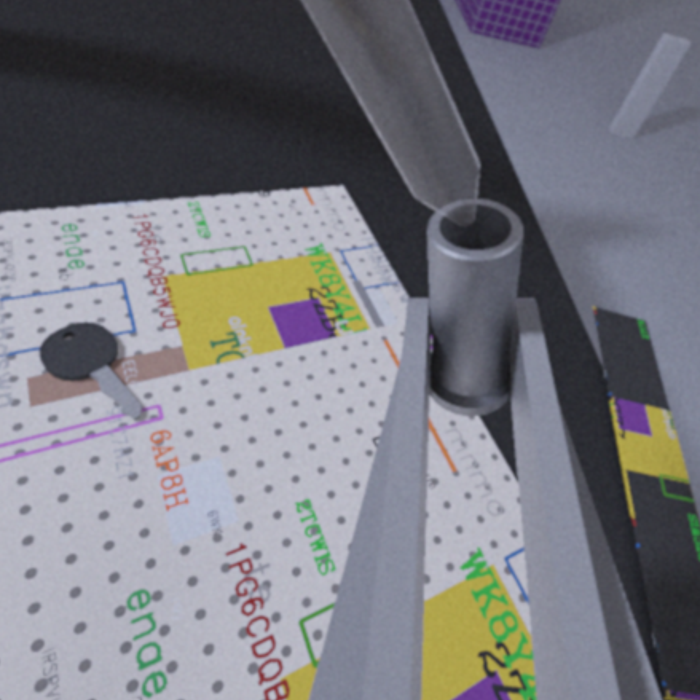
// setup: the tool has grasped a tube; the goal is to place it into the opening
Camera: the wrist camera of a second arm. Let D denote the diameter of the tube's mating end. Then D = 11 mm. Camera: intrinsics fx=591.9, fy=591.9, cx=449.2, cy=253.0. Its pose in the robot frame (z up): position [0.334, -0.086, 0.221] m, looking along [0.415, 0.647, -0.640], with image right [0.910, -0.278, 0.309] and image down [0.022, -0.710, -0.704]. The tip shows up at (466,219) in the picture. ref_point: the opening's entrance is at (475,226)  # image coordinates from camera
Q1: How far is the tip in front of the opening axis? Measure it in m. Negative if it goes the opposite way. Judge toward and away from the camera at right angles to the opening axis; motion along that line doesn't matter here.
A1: -0.0006

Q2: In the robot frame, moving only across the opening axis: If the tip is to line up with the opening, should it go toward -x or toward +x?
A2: +x

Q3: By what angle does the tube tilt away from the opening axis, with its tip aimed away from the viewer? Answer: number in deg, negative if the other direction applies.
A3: 7

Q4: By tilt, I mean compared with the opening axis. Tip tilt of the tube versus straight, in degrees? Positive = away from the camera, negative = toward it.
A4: +7°

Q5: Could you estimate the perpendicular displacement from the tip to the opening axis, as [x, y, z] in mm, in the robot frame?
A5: [1.1, -1.0, 0.4]

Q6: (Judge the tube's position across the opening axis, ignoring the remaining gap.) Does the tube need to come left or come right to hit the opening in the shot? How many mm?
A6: Right, 1.4 mm
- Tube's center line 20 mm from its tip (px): (418,123)
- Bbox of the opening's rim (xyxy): [439, 204, 511, 250]
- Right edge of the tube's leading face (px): (474,218)
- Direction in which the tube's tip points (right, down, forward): [0.35, 0.62, 0.70]
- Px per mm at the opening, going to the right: 6.2

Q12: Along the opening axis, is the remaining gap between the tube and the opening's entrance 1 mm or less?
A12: Yes
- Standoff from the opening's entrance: 0.0008 m
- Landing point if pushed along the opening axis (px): (466,223)
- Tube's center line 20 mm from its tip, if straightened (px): (469,106)
